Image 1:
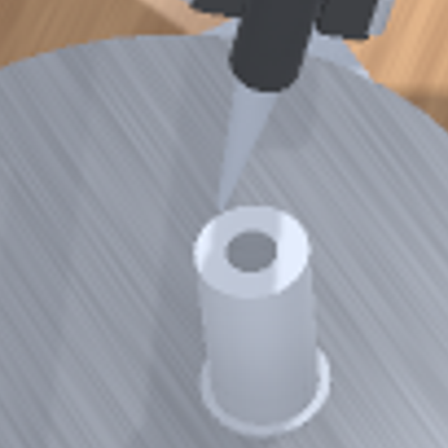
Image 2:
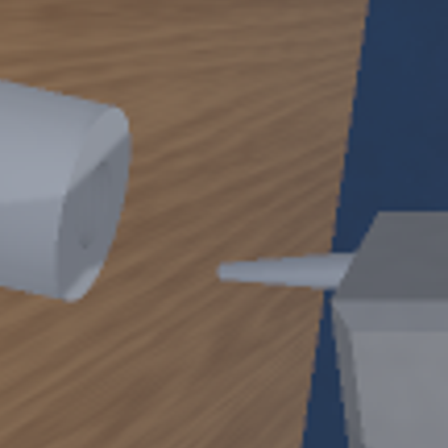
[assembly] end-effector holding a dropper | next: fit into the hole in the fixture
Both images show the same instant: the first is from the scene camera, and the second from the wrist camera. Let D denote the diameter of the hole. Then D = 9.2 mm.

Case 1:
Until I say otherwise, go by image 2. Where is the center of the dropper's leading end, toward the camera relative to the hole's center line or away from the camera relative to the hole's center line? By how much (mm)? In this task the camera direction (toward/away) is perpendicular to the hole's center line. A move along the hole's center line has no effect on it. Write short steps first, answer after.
Image 2: tip at (221, 271), hole at (94, 204)
Image 1: tip at (220, 206), hole at (251, 251)
Let g be the gap along the axis, d the offset away from image 2's camera, and s the offset downward in image 2
s ≈ 3.8 mm
In image 2 it looks 13.3 mm out along the axis: 0.96 g + 0.27 d = 13.3
In image 1 it looks 8.3 mm out along the axis: 0.6 g - 0.64 d + 0.48 s = 8.3
Solving: g = 13.2 mm, d = 2.3 mm
=> Away, 2.3 mm
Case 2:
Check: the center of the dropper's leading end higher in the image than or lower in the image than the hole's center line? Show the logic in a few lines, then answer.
Tip at (221, 271), hole at (94, 204)
Gap along the axis ≈ 13.2 mm
Pushed straight in, it lands at (92, 242)
Its miss has a component of 37.6 px down in the image
Scale that way ≈ 9.81 px/mm
Offset = 37.6 / 9.81 = 3.8 mm
=> Lower
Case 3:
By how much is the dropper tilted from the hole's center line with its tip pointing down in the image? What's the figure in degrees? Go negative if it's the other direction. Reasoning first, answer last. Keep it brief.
Tip at (221, 271)
10 mm back along its center line: (317, 271)
If it were straight, that would be at (317, 293)
The difference has a component of 21.3 px up in the image
At about 9.65 px/mm, that's 21.3 / 9.65 = 2.2 mm
Its back end leans asin(2.2 / 10) = 13° that way, so its tip points down in the image
=> +13
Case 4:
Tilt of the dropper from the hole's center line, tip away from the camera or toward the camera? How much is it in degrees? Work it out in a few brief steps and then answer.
If it were straight, the dropper would be seen about 78° from end-on
It's seen about 72° from end-on
Its back end leans 78 - 72 = 6° toward the camera, so its tip points away from the camera
=> Away, 6 degrees
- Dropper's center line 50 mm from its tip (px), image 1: (276, 24)
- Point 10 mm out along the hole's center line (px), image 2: (193, 227)
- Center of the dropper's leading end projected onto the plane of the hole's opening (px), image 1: (226, 252)
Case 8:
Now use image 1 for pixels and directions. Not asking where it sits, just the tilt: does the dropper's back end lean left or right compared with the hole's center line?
Right
